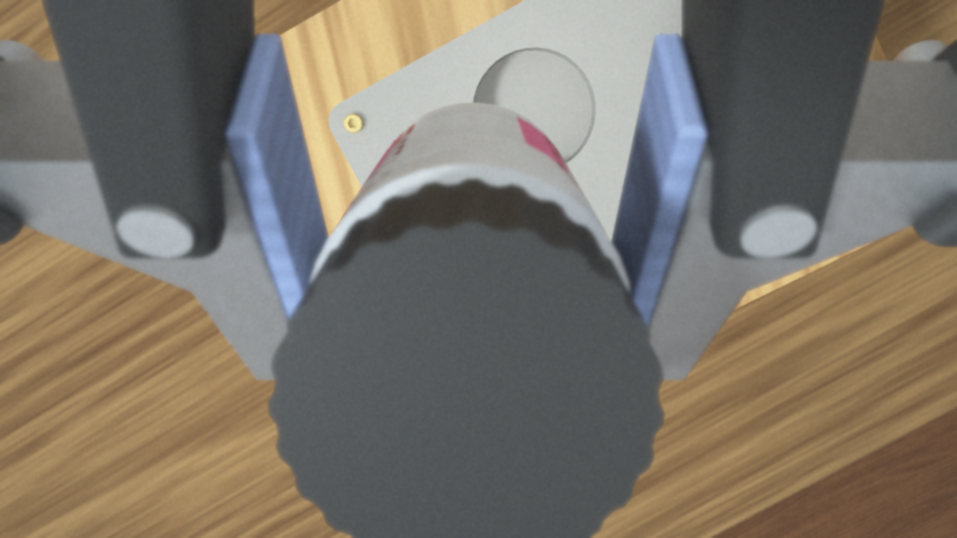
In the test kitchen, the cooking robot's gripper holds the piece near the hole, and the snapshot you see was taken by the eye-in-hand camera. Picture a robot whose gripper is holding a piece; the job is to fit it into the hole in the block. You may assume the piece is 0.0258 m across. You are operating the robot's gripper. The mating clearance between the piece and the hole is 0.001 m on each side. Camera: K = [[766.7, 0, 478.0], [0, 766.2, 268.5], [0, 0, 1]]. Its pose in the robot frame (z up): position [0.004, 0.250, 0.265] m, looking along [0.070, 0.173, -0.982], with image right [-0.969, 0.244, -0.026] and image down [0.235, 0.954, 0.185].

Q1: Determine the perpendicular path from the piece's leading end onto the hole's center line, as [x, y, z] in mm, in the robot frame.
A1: [-14.0, -9.6, 0.0]
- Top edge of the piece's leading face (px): (472, 116)
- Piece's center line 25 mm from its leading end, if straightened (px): (464, 224)
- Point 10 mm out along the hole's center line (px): (536, 110)
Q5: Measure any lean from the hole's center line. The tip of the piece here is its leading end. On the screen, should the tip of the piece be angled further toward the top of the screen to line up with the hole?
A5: No
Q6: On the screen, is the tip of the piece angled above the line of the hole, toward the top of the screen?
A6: Yes
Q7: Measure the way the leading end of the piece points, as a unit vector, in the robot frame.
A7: [-0.01, -0.14, -0.99]
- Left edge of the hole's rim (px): (472, 111)
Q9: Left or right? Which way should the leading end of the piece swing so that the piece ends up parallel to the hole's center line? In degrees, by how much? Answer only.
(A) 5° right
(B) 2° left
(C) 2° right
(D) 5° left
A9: C
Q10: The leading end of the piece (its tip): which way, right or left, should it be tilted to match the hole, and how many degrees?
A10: Right, 2°
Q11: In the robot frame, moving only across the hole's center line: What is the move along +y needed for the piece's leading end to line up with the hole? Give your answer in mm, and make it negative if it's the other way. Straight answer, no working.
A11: -9.6
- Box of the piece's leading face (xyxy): [391, 117, 555, 277]
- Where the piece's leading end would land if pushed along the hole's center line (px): (484, 168)
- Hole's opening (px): (533, 111)
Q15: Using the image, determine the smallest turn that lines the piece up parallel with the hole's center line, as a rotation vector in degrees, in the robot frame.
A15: [8, 0, 0]
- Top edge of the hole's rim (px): (534, 47)
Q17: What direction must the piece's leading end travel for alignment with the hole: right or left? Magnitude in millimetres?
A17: 11.2 mm right
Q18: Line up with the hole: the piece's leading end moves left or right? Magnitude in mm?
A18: 11.2 mm right
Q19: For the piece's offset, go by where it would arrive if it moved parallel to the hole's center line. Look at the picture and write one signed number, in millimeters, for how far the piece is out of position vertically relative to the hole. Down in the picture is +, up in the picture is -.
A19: +12.7 mm
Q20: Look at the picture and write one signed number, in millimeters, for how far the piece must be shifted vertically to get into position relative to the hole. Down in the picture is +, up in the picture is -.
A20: -12.7 mm
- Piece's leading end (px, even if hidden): (472, 200)
